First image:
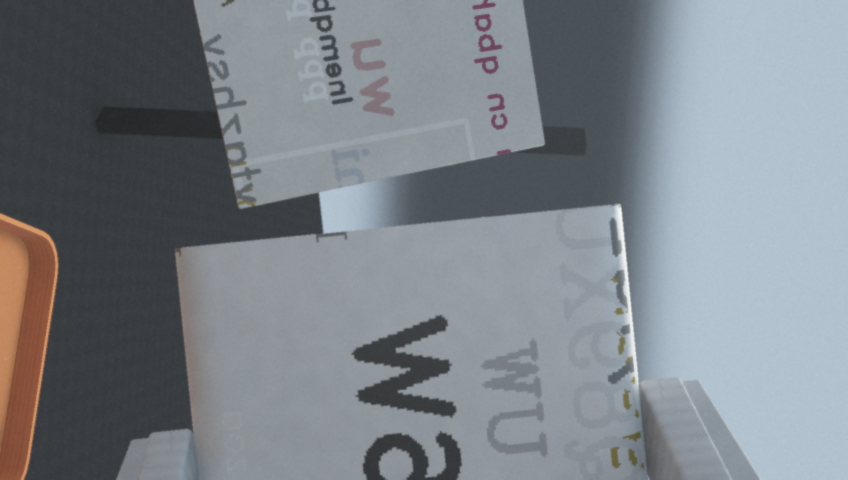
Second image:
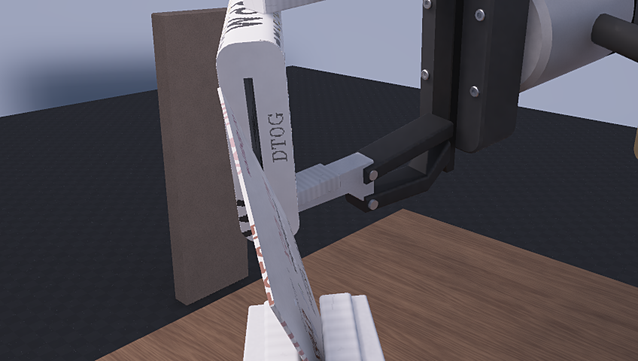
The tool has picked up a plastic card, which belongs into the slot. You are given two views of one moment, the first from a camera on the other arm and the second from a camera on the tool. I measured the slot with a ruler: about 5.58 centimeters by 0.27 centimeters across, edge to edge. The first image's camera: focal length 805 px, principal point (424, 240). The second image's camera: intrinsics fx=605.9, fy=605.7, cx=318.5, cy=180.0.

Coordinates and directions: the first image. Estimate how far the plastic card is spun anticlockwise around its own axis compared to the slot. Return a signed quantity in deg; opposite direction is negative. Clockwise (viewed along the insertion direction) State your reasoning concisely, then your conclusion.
Across its tip, its midline runs from (248, 207) to (536, 146)
Matched to the slot, that would run from (248, 203) to (551, 147)
So it's rolled about 17° anticlockwise
Answer: 17

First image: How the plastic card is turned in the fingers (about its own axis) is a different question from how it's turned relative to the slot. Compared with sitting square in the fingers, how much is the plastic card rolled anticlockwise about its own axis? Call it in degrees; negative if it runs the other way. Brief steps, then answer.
Across its tip, its midline runs from (248, 207) to (536, 146)
Square in the fingers, that would run from (248, 203) to (551, 147)
So it's rolled about 17° anticlockwise
Answer: 17

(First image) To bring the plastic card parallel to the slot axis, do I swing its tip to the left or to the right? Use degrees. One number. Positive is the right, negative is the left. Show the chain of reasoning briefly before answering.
Tip at (401, 175)
20 mm back along its center line: (378, 53)
If it were straight, that would be at (389, 55)
The difference has a component of 10.5 px to the left
At about 6.09 px/mm, that's 10.5 / 6.09 = 1.7 mm
Its rear end leans asin(1.7 / 20) = 5° that way, so its tip points to the right
Answer: -5

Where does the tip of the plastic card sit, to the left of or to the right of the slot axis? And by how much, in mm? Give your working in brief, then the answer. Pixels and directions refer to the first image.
Tip at (401, 175), slot at (379, 229)
Gap along the axis ≈ 8.6 mm
Pushed straight in, it lands at (406, 226)
Its miss has a component of 26.8 px to the right
Scale that way ≈ 6.02 px/mm
Offset = 26.8 / 6.02 = 4.5 mm
Answer: 4.5 mm right

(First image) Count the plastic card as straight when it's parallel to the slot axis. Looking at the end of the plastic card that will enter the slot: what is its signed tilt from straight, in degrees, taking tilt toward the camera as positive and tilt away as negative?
-9°

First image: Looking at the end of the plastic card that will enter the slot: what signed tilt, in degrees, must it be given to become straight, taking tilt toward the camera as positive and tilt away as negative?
9°
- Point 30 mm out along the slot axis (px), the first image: (361, 49)
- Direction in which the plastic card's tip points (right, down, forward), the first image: [0.18, 0.97, 0.16]
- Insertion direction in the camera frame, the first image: [0.10, 1.00, 0.00]
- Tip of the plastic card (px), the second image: (256, 160)
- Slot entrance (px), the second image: (258, 160)
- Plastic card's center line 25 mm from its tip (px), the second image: (270, 207)
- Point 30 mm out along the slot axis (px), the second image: (256, 209)
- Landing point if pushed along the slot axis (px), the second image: (256, 147)
